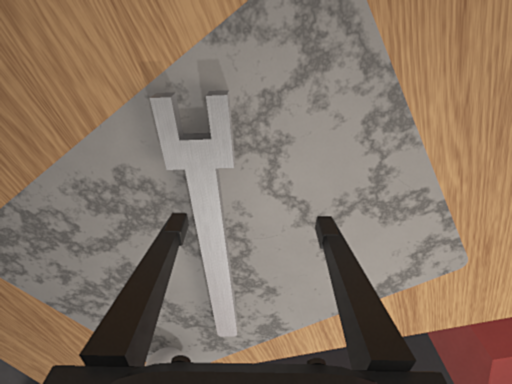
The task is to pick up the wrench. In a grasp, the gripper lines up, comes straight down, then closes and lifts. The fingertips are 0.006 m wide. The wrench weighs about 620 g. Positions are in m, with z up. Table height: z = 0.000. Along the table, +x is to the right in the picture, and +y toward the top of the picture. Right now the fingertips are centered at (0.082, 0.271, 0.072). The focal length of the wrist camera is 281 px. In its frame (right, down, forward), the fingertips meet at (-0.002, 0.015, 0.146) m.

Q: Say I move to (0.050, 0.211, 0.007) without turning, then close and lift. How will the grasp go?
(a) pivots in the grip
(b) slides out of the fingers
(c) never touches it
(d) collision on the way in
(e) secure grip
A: e

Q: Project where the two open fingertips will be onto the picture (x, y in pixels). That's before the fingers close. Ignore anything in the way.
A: (174, 227) and (254, 229)

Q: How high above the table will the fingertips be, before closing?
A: 0.007 m
